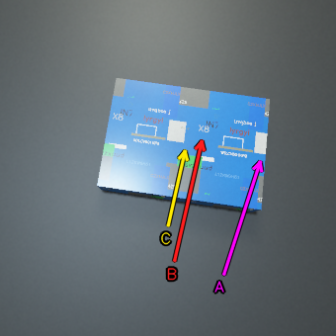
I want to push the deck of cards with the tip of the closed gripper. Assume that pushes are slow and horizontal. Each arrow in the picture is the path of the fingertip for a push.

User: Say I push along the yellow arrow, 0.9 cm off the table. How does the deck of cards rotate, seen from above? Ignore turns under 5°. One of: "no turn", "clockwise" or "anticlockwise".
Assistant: no turn
